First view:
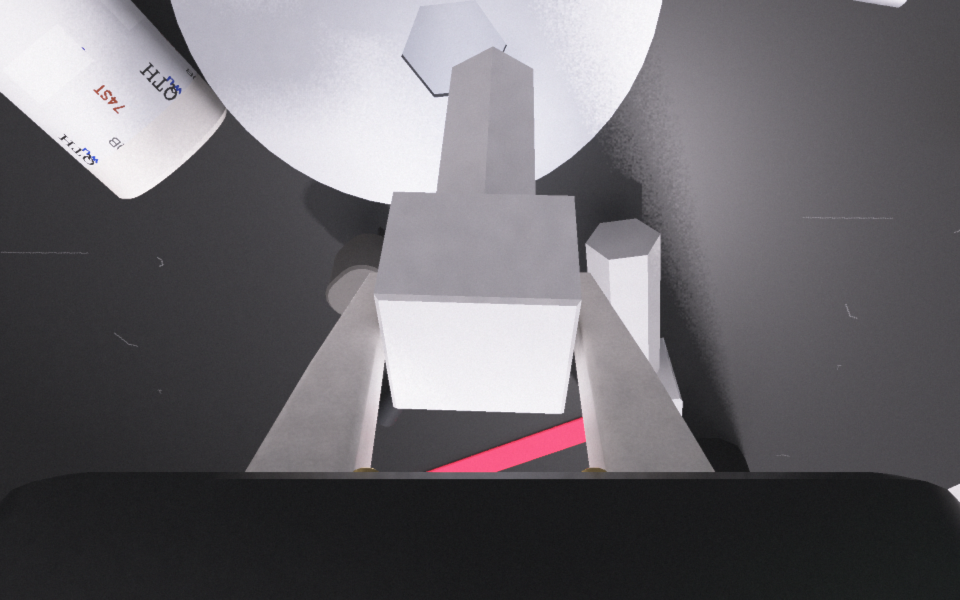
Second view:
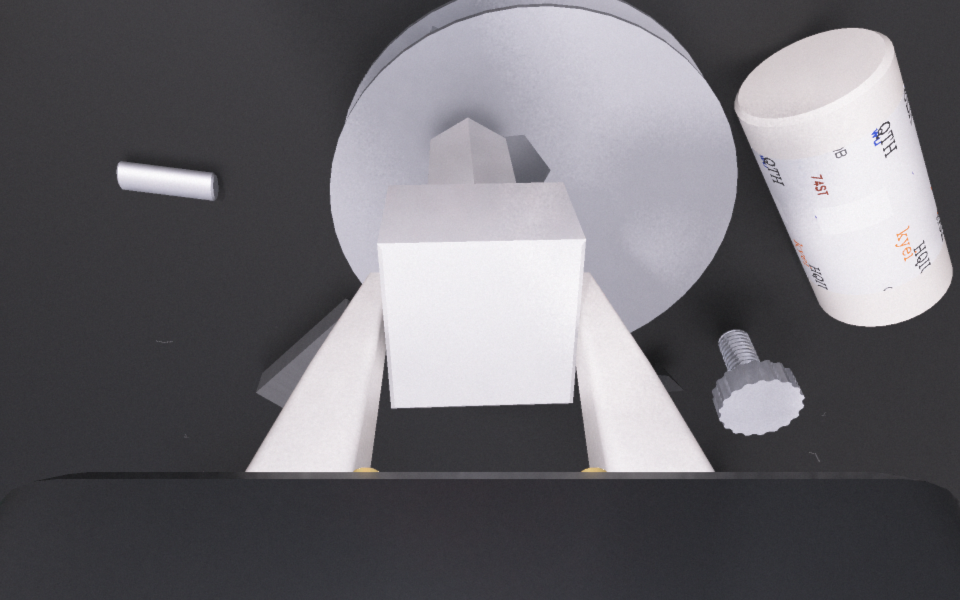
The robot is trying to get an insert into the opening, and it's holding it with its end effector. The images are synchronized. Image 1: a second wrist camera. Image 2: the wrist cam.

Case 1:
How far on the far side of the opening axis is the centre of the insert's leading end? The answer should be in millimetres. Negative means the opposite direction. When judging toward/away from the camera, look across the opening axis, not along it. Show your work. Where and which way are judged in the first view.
The first view: leading end at (492, 88), opening at (453, 51)
The second view: leading end at (468, 159), opening at (503, 174)
Let g be the gap along the axis, d the offset away from the first view's camera, and s the offset to the right in the first view
s ≈ 13.3 mm
In the first view it looks 10.8 mm out along the axis: 0.34 g + 0.94 d - 0.07 s = 10.8
In the second view it looks -6.0 mm out along the axis: 0.49 g - 0.87 d - 0.08 s = -6.0
Solving: g = 7.4 mm, d = 9.8 mm
=> +9.8

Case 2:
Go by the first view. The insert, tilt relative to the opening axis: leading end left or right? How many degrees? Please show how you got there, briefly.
Leading end at (492, 88)
50 mm back along its center line: (487, 183)
If it were straight, that would be at (494, 160)
The difference has a component of 6.5 px left
At about 3.47 px/mm, that's 6.5 / 3.47 = 1.9 mm
Its back end leans asin(1.9 / 50) = 2° that way, so its leading end points right
=> 2° right

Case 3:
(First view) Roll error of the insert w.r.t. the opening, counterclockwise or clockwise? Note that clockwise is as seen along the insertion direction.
Counterclockwise

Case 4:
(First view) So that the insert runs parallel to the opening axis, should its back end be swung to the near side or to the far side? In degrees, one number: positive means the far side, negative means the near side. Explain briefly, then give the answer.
Leading end at (492, 88)
50 mm back along its center line: (487, 183)
If it were straight, that would be at (494, 160)
The difference has a component of 24.6 px to the far side
At about 3.08 px/mm, that's 24.6 / 3.08 = 8.0 mm
Its back end leans asin(8.0 / 50) = 9° that way, so its leading end points to the near side
=> -9

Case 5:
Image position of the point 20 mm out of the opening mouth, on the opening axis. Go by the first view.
(451, 74)

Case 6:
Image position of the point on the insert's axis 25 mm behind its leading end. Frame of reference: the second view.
(470, 185)

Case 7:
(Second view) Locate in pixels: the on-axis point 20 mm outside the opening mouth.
(504, 202)

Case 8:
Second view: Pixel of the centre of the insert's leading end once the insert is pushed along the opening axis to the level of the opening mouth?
(468, 150)

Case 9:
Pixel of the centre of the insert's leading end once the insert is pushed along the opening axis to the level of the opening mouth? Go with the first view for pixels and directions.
(492, 80)
